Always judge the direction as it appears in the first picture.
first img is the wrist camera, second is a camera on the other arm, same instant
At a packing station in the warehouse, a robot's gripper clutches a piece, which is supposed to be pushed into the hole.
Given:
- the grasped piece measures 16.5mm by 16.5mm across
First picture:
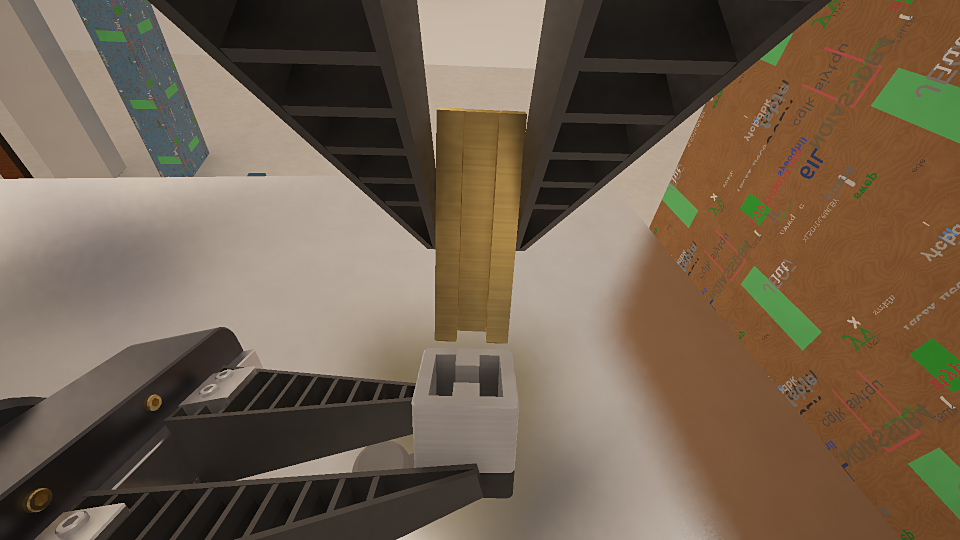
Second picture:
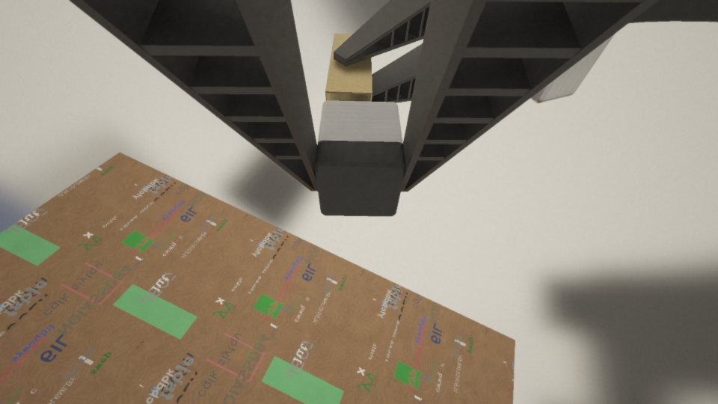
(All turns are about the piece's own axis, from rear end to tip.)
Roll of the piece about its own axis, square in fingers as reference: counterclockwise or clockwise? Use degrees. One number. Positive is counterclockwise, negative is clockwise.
0
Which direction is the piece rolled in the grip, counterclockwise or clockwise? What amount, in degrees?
0°
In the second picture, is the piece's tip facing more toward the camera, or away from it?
toward
